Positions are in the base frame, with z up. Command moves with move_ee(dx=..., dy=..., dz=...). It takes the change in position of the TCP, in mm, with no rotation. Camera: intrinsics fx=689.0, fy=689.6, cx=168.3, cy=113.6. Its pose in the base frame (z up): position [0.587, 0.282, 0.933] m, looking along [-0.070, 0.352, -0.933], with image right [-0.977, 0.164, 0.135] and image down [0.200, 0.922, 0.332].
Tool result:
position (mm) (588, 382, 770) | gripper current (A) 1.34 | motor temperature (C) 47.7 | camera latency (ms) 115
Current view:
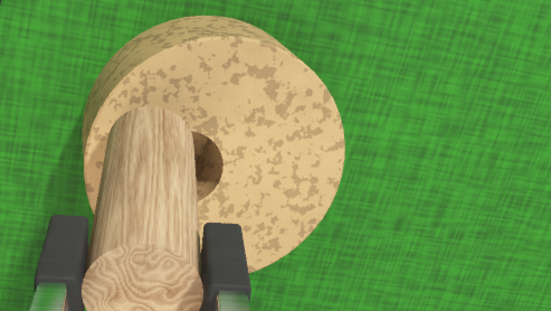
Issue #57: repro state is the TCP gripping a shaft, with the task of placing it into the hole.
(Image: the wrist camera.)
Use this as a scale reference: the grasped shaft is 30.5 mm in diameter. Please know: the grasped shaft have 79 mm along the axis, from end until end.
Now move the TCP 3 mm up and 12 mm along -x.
move_ee(dx=-12, dy=0, dz=3)
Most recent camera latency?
115 ms
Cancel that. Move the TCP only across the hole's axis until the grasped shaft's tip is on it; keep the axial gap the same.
move_ee(dx=-11, dy=17, dz=0)
